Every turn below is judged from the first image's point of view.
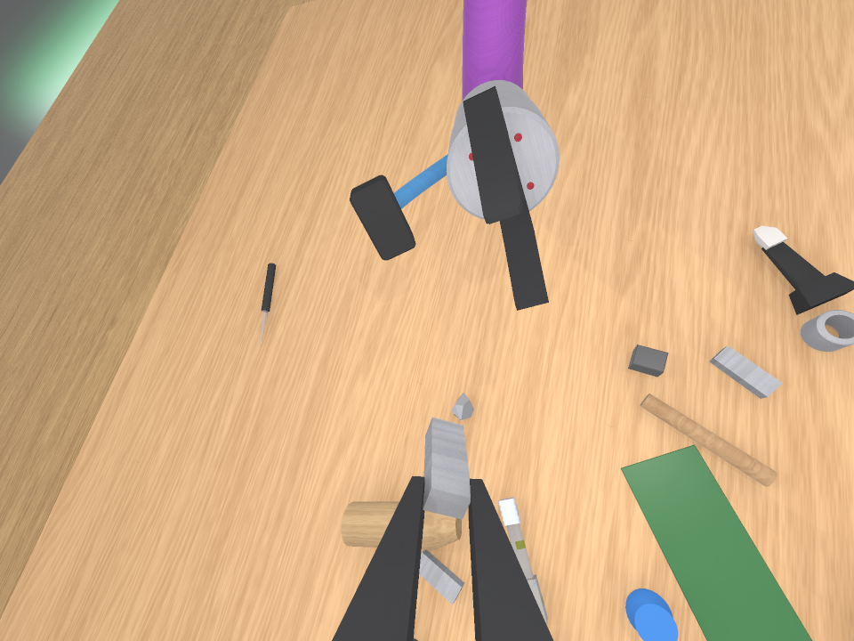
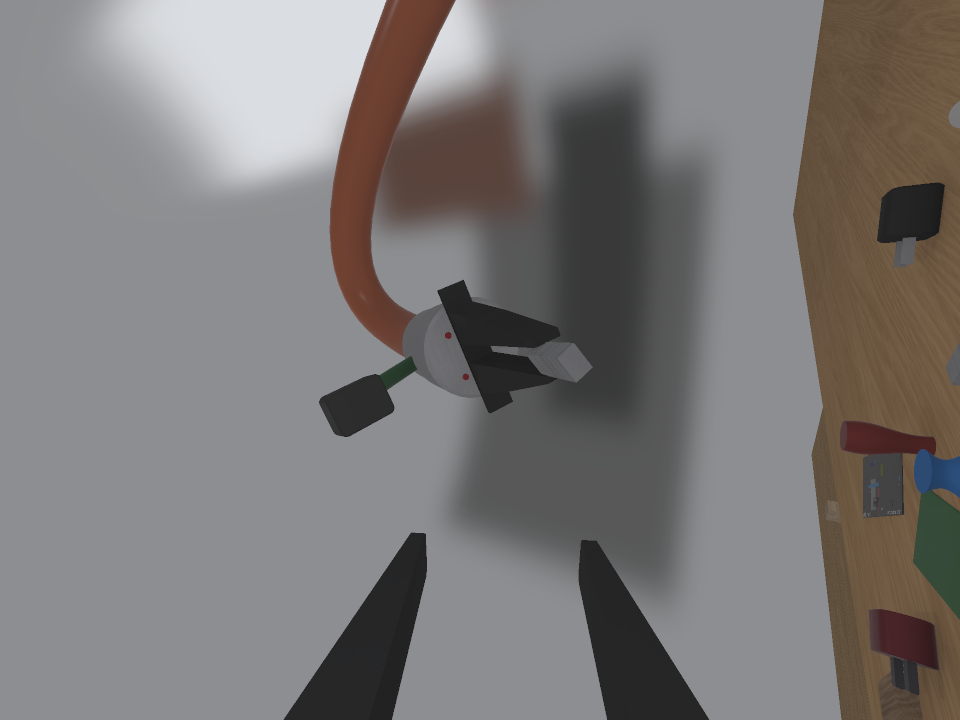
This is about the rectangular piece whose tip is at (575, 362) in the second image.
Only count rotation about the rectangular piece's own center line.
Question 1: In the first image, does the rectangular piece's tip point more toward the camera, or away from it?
away
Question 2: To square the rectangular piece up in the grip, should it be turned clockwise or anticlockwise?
anticlockwise
